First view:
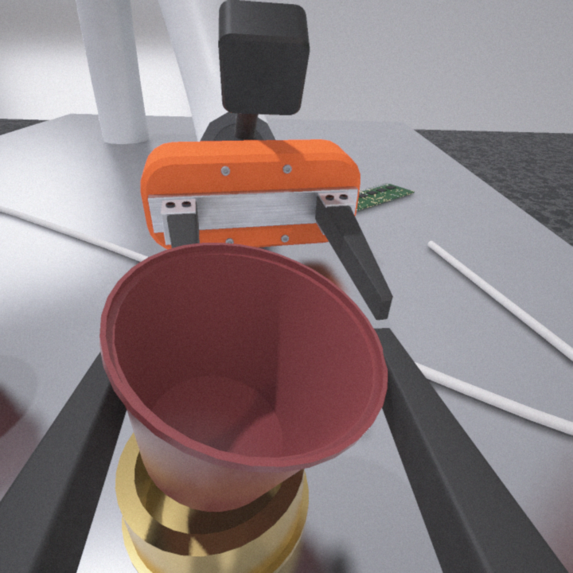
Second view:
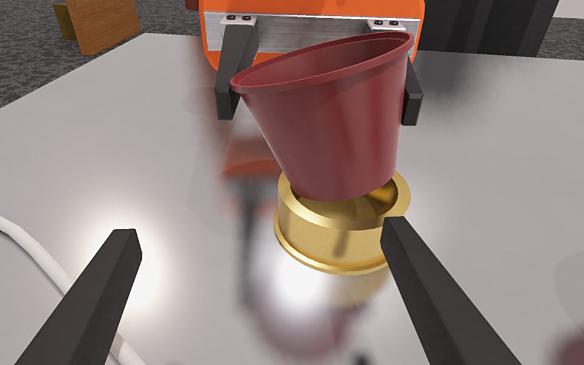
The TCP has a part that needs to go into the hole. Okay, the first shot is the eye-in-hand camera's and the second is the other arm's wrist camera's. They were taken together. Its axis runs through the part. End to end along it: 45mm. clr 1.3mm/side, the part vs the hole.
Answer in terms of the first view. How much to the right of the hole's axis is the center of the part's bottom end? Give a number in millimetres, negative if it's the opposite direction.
+2
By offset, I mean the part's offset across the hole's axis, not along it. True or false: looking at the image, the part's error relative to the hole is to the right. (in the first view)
True
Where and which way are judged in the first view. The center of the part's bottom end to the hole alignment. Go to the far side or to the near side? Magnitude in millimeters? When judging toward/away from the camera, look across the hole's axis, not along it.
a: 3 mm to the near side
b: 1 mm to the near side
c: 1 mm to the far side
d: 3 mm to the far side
b
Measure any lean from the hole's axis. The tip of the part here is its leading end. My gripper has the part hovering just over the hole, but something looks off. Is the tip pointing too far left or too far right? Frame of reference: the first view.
Too far left.
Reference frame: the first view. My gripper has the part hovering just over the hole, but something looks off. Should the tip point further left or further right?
Further right.
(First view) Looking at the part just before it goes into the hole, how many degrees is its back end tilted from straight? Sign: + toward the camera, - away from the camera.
+10.6°
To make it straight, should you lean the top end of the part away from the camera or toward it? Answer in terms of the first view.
away
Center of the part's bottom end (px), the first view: (216, 434)
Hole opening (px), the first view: (213, 454)
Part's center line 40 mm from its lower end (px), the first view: (251, 340)
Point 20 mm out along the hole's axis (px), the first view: (207, 407)
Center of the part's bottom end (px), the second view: (342, 172)
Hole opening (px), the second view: (343, 185)
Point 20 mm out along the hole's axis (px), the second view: (349, 141)
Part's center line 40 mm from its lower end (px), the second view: (320, 70)
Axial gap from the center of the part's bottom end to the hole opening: 7 mm
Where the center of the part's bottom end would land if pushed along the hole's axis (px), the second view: (340, 187)
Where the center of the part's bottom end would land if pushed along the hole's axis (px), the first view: (218, 449)
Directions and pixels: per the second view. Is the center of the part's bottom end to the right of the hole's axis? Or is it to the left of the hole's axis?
Left
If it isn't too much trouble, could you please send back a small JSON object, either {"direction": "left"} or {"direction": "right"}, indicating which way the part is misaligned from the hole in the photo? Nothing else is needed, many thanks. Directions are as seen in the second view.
{"direction": "left"}
